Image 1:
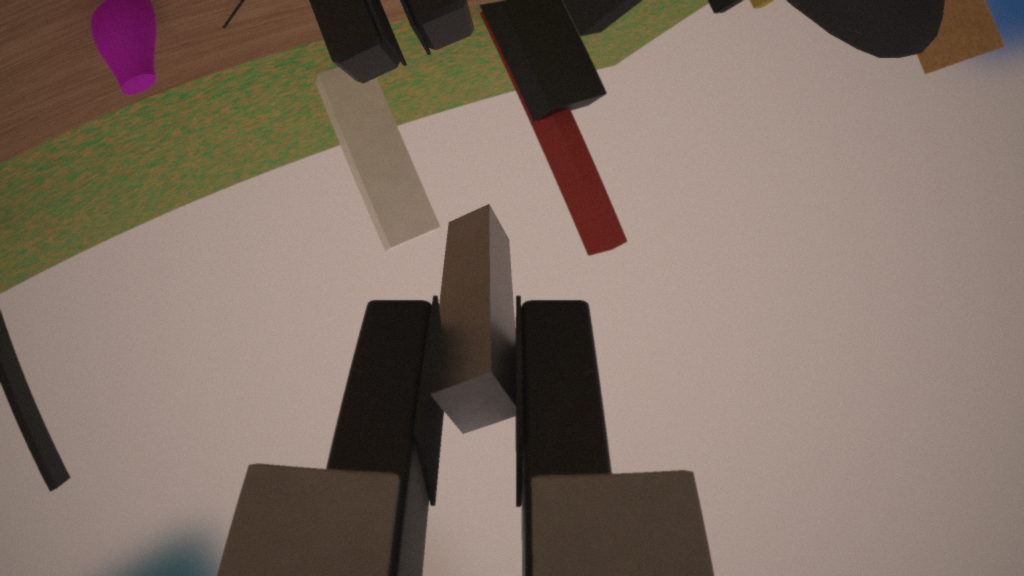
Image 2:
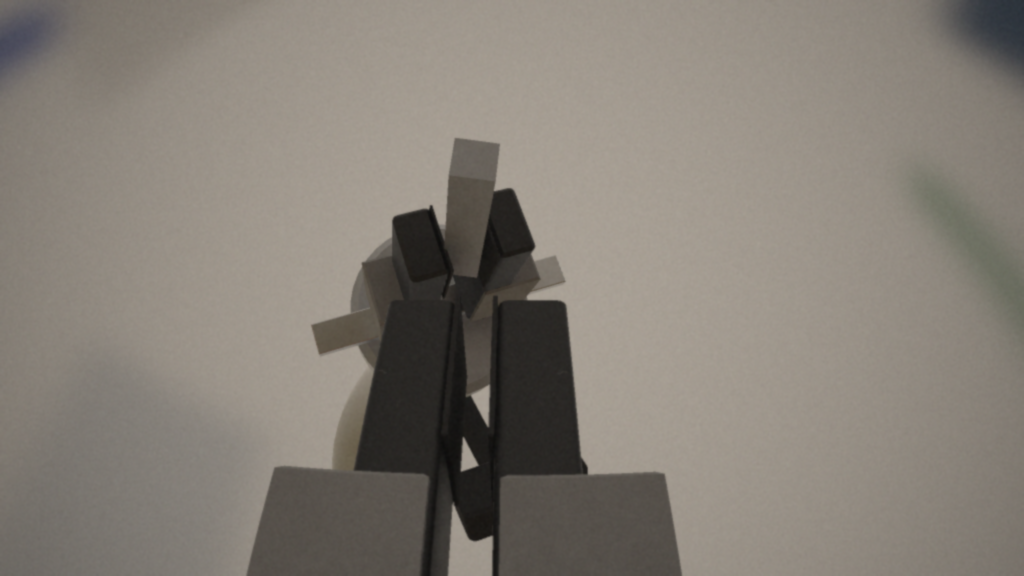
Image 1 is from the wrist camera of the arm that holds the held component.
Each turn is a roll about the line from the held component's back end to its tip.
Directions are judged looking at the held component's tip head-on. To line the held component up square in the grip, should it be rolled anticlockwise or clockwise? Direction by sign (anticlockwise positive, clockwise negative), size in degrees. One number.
25.4
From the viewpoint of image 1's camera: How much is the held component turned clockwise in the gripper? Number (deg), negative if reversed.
-25.4
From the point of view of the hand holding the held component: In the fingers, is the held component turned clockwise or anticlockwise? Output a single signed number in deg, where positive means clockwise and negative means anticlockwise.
-25.4
